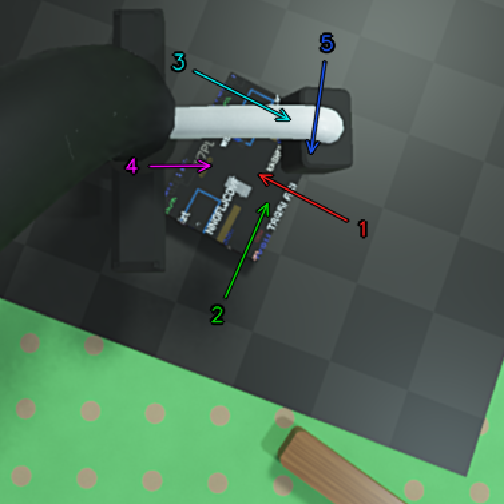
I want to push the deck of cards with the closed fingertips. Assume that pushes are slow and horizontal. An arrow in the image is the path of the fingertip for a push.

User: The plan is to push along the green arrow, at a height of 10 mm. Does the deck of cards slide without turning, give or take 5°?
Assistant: No.
